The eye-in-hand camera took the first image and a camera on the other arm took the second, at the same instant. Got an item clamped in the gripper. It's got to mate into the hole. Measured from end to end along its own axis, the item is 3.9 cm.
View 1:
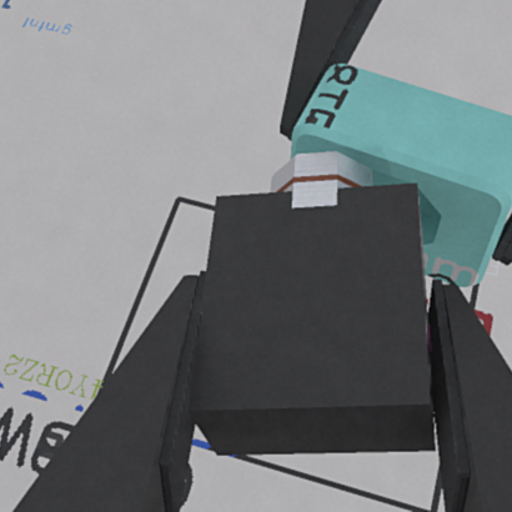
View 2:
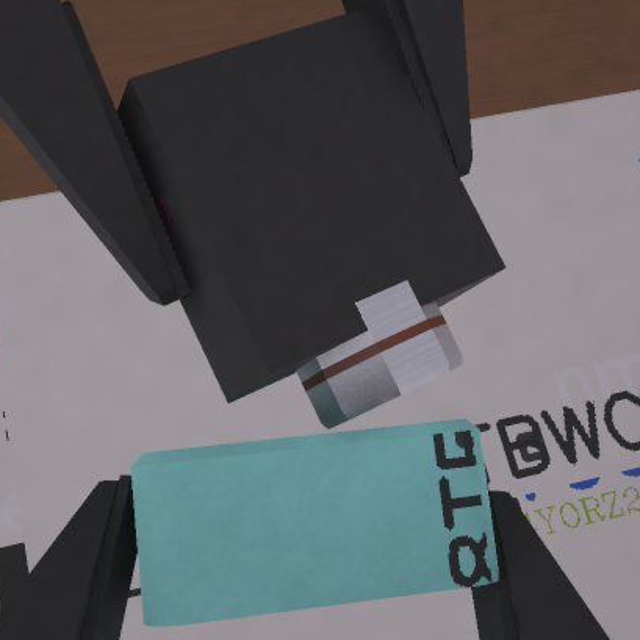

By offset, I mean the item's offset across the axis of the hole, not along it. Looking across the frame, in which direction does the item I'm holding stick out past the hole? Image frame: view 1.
To the left.
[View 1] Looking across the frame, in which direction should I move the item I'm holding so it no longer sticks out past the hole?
To the right.
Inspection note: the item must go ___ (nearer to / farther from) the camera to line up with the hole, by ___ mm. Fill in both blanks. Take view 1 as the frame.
Farther from, 4 mm
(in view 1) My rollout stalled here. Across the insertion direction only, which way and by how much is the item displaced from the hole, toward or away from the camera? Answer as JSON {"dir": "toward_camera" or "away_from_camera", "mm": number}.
{"dir": "toward_camera", "mm": 4}
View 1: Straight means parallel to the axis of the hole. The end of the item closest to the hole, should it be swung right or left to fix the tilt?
It should be swung right.
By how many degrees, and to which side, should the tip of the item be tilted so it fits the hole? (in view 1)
20° to the right
